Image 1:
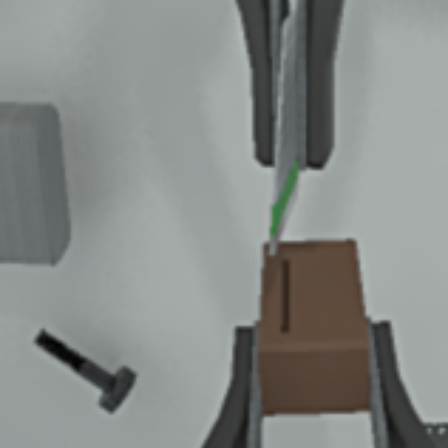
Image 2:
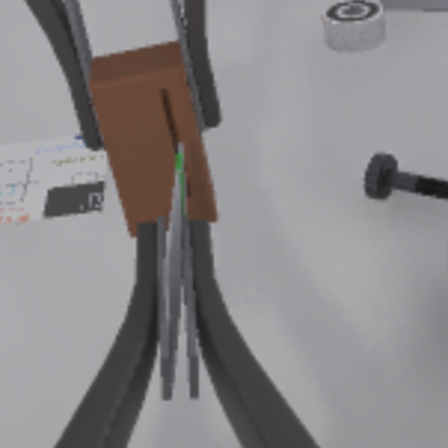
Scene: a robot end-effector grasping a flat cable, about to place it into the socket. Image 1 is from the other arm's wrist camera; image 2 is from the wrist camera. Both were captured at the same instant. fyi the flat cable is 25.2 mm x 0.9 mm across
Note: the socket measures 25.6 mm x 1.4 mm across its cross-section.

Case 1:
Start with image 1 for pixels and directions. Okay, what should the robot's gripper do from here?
Swing the flat cable's rear end 5.5 deg to the left, pivoting on its tip. Twist it 10.1 deg anticlockwise, as seen from its rear end. Shift the flat cable 5.7 mm nearer to the camera. Then push it straight in.
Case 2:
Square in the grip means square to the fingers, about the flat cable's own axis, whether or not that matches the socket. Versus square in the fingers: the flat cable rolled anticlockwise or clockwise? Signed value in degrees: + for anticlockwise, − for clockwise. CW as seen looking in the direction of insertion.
0.1
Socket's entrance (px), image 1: (285, 292)
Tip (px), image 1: (284, 222)
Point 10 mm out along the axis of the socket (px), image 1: (283, 247)
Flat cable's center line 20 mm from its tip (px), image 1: (290, 123)
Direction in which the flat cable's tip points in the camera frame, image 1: [-0.08, 0.94, 0.34]
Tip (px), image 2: (183, 197)
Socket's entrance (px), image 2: (176, 145)
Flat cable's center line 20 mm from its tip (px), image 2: (177, 255)
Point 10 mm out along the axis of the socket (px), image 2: (178, 168)
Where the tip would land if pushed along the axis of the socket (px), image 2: (181, 169)
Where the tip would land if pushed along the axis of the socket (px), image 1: (286, 276)
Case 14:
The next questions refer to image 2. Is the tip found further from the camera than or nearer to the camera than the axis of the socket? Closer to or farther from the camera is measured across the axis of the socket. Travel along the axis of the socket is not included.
Further
